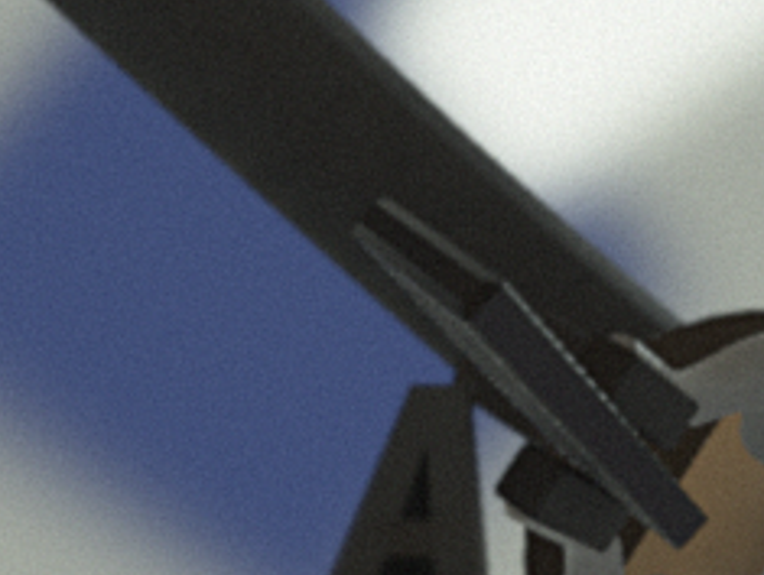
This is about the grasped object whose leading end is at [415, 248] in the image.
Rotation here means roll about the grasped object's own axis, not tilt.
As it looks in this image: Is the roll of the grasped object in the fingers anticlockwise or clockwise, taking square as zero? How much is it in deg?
5 degrees clockwise
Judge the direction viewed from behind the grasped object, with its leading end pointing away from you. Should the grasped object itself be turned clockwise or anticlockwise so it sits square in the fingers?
clockwise
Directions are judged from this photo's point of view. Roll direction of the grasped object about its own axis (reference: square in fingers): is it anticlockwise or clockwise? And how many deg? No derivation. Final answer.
5 degrees clockwise
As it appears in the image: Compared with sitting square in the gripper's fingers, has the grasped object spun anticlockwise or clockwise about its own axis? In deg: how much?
5 degrees clockwise
